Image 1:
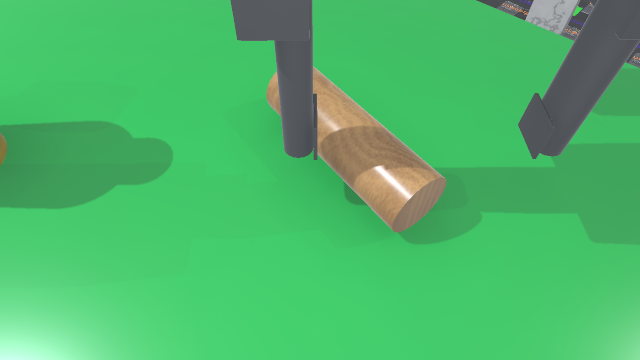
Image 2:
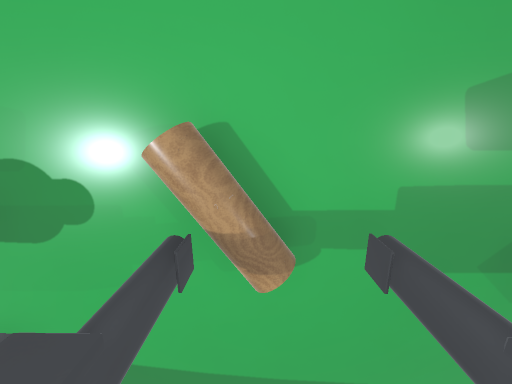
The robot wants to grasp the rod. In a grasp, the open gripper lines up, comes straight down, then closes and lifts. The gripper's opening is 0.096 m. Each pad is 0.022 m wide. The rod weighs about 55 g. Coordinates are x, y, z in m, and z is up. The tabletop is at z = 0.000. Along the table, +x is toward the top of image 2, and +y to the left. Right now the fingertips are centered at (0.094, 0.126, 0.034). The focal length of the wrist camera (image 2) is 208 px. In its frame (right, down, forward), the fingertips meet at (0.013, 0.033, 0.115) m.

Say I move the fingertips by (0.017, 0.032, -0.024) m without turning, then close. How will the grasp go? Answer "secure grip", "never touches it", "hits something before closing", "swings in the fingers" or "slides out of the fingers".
secure grip

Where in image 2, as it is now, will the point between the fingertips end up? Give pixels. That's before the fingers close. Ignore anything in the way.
(227, 207)

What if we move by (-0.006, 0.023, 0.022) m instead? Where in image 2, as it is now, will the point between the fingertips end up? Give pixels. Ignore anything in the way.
(231, 286)

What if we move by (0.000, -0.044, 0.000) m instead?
(358, 252)

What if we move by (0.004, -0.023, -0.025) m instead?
(309, 226)
